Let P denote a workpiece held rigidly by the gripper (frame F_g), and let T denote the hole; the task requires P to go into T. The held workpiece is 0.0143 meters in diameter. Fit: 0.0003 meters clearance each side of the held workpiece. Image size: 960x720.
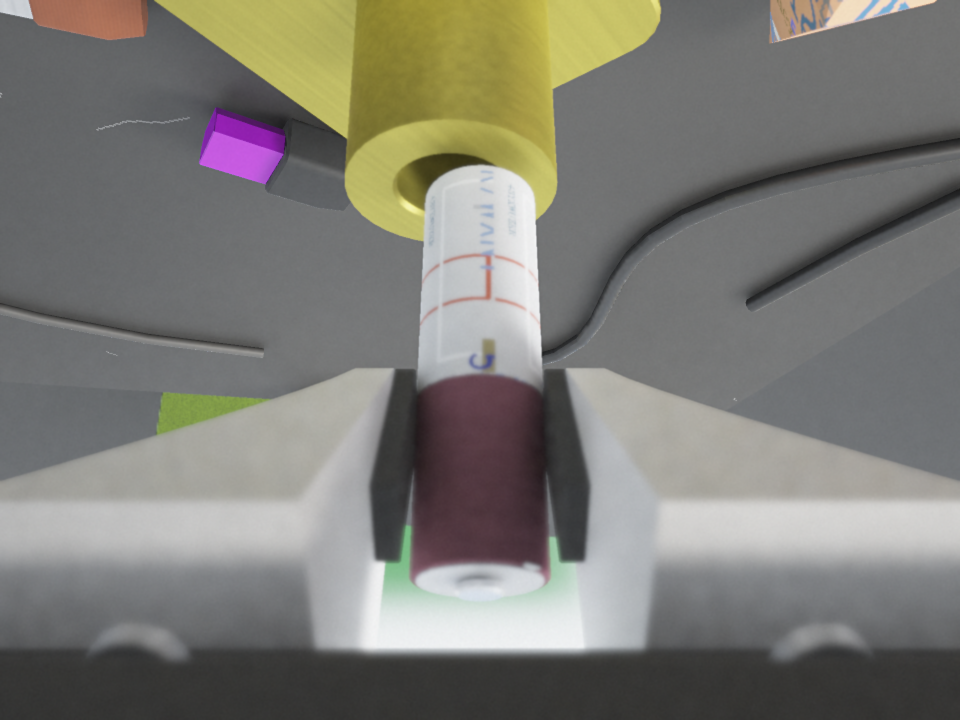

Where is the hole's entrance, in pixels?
x=451, y=189

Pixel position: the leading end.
x=479, y=201

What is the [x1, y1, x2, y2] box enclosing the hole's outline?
[396, 155, 505, 219]

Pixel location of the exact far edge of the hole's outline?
x=452, y=219

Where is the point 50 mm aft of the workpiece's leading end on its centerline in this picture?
x=479, y=582

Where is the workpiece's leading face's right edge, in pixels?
x=533, y=202

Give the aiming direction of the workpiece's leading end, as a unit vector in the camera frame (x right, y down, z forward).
[0.00, -0.87, 0.50]

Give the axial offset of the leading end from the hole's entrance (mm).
3.5 mm

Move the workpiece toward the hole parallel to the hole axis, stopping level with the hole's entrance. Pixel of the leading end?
x=479, y=179

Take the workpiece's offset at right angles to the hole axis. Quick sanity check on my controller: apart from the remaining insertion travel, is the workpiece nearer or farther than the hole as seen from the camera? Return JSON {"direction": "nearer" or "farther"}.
{"direction": "nearer"}

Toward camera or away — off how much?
2.2 mm toward the camera.

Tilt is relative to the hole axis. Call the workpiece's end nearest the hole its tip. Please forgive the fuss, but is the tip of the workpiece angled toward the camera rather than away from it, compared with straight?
No

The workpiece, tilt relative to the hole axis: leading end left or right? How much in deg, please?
right, 1°

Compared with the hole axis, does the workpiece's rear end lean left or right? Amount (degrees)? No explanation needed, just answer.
left, 1°
